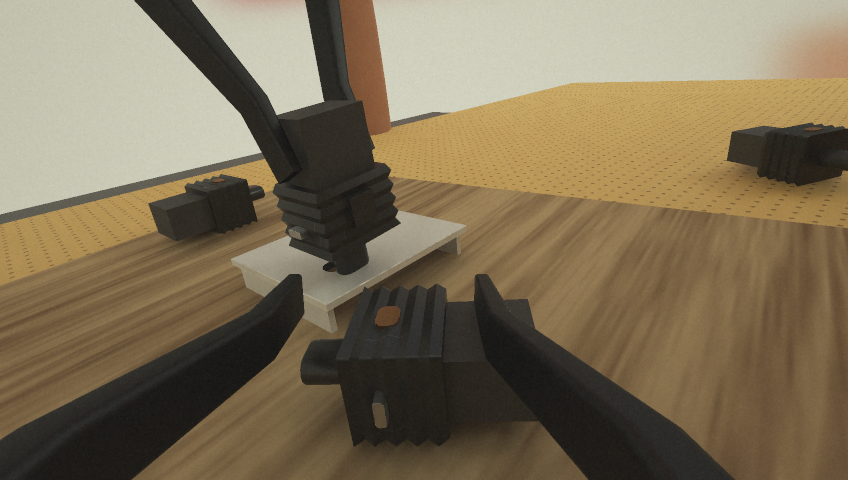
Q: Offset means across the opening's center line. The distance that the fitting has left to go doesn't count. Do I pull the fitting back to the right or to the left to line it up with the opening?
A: left

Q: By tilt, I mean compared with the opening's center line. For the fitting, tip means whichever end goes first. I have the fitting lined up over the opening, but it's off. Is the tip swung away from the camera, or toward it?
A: Away from the camera.

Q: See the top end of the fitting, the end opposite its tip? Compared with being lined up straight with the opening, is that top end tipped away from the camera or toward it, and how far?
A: Toward the camera, 3 degrees.

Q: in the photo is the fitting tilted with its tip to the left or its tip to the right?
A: right

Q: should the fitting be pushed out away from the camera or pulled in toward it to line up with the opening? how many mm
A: pushed out away from the camera, 7.5 mm

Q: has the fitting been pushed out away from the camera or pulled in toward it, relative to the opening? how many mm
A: pulled in toward the camera, 7.5 mm

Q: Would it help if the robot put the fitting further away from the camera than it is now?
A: Yes
